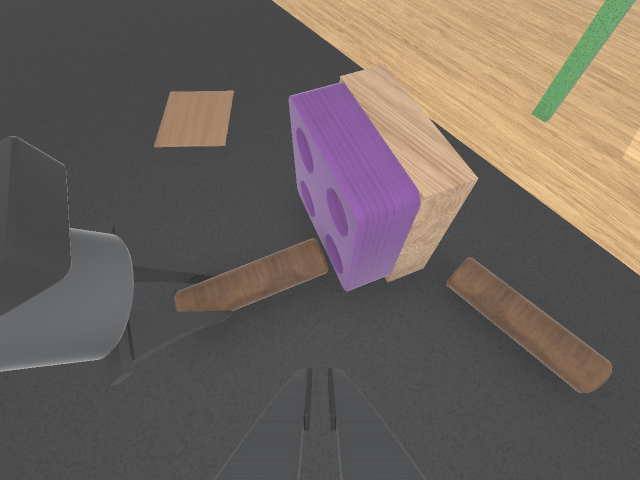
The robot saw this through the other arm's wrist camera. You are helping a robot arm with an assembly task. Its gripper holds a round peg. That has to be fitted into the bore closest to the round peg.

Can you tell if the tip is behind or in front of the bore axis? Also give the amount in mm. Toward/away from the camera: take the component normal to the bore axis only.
Unclear from this view: somewhere between 2.0 mm in front and 14.0 mm behind. A closer look or another angle would help.

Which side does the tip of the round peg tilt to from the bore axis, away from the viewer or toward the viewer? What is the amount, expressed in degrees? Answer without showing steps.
Toward, 6°

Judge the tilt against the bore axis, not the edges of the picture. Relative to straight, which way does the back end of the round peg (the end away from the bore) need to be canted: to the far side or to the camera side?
Camera side

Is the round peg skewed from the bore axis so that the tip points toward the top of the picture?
Yes
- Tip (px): (322,254)
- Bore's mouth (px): (334,253)
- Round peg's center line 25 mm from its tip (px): (293,266)
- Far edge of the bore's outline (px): (329,255)
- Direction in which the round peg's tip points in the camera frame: [0.93, -0.37, 0.09]
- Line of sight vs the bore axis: 78°
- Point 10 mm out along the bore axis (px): (322,258)
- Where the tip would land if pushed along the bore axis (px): (330,251)
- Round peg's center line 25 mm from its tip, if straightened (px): (293,265)
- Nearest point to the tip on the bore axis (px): (325,257)
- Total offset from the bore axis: 9.4 mm
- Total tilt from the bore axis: 6°
